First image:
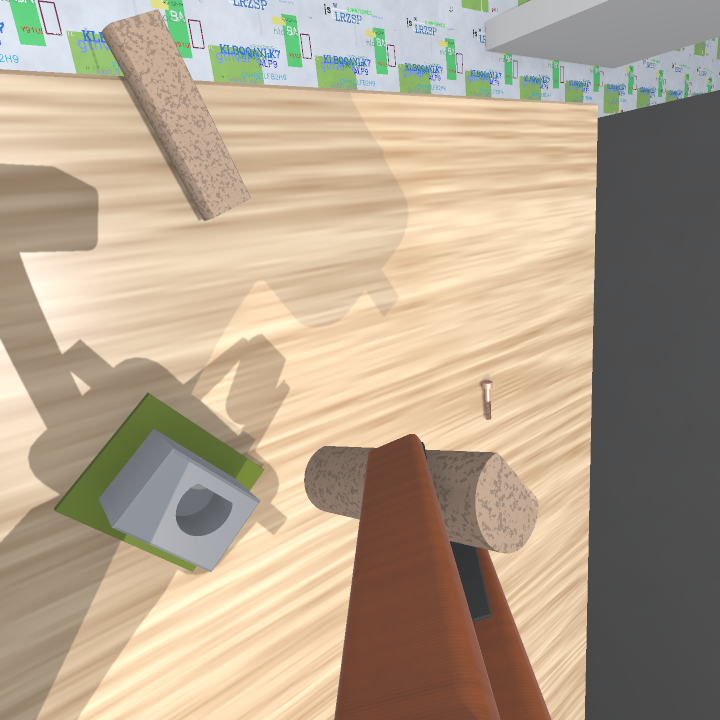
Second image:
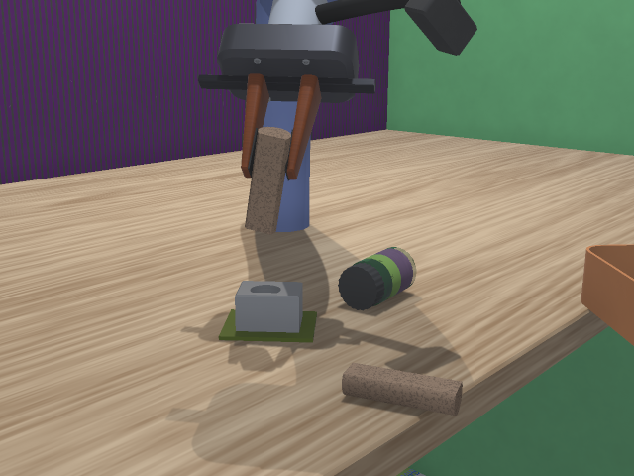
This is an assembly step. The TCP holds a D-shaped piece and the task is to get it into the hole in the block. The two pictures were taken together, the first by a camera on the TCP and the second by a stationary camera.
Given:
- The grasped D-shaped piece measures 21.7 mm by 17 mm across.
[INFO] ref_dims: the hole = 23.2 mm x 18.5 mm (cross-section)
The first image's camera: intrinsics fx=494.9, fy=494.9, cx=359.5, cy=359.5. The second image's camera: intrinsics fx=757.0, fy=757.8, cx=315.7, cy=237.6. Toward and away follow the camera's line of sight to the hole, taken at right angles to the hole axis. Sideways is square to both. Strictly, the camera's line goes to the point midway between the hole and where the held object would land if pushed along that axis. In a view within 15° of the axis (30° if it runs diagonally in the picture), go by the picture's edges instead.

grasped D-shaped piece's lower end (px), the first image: (332, 477)
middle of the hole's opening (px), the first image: (205, 508)
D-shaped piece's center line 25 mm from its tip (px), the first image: (380, 484)
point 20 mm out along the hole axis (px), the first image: (224, 529)
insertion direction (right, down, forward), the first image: [-0.60, -0.16, 0.79]
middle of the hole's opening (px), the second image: (265, 289)
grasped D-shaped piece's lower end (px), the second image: (260, 227)
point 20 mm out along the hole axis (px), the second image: (265, 264)
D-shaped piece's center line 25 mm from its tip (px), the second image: (265, 194)
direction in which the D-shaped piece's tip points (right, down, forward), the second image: [-0.16, 0.87, 0.47]
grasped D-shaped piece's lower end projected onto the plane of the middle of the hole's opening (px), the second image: (261, 306)
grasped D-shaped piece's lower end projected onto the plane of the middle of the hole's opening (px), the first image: (257, 430)
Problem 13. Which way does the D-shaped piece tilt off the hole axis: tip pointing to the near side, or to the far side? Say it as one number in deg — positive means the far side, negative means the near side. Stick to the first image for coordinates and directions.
11
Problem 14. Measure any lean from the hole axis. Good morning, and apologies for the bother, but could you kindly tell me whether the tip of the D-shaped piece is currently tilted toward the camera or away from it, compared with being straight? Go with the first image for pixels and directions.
Away
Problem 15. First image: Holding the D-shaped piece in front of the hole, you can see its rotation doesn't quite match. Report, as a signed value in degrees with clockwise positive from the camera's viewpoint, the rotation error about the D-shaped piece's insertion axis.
+7 degrees
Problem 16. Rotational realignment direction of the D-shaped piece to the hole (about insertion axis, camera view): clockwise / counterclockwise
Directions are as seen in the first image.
counterclockwise
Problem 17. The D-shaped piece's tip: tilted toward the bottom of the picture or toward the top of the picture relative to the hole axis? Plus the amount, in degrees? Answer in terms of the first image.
11 degrees down
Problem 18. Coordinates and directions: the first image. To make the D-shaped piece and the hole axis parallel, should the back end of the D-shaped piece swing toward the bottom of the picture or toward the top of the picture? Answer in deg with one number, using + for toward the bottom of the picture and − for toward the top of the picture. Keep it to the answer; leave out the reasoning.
11
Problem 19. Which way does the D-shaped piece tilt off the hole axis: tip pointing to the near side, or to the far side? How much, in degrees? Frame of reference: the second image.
14 degrees to the far side
